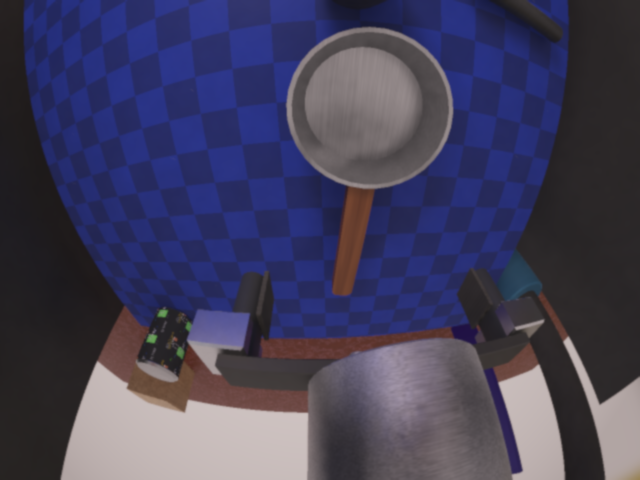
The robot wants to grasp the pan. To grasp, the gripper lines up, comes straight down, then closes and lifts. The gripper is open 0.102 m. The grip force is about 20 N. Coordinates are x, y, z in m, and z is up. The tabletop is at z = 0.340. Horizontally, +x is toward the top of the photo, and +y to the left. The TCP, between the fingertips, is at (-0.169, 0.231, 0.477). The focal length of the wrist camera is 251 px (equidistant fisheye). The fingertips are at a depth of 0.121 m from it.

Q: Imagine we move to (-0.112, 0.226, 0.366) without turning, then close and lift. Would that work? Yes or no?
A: No
